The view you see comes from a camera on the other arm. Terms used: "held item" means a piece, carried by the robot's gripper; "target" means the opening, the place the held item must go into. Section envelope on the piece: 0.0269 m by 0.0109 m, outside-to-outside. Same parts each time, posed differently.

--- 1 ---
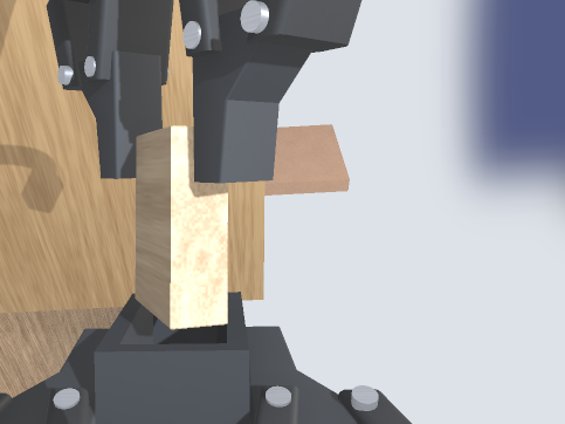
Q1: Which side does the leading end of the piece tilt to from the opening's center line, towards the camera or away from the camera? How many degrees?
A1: towards, 2°
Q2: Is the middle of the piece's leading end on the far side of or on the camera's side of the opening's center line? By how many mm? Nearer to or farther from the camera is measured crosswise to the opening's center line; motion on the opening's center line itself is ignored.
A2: camera's side, 6 mm
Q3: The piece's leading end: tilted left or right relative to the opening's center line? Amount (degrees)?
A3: left, 1°
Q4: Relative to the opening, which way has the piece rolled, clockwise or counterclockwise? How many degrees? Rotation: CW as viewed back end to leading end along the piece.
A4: counterclockwise, 22°
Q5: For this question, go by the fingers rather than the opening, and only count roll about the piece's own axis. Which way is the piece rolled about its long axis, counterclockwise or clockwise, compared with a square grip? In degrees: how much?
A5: clockwise, 17°
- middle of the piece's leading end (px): [177, 311]
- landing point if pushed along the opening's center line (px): [177, 325]

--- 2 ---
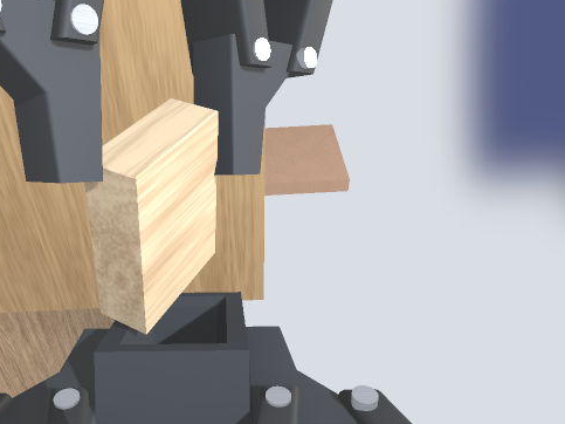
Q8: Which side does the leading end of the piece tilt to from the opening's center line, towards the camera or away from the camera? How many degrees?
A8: away, 32°
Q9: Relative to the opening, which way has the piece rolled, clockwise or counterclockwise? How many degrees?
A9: clockwise, 28°
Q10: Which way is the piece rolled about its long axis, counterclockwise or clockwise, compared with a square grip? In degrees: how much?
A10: counterclockwise, 23°
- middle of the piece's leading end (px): [161, 281]
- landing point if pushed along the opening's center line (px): [162, 317]
